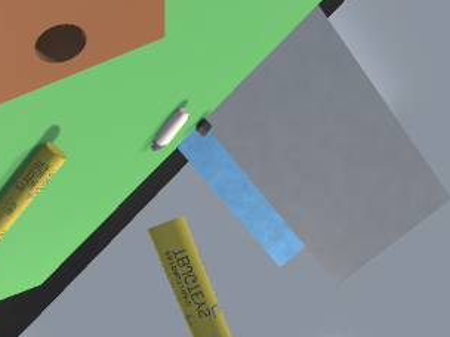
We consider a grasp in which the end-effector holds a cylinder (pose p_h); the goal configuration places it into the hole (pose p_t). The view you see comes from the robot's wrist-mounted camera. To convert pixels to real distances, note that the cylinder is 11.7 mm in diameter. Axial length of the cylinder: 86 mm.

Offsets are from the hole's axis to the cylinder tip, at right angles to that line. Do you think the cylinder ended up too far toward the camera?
No
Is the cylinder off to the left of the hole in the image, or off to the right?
It's off to the right.
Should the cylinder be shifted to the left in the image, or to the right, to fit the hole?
It should be shifted to the left.
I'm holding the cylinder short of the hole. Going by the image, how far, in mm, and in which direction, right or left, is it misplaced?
2.1 mm, right
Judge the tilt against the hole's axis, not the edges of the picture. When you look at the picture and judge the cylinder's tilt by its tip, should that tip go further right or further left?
The tip should go further left.
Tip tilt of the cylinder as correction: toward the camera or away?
As correction, the tip should be tilted 6° away from the camera.
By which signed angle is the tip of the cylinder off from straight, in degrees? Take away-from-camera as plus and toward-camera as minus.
-6°
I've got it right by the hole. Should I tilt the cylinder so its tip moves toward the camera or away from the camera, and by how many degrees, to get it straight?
Tip away from the camera, 6°
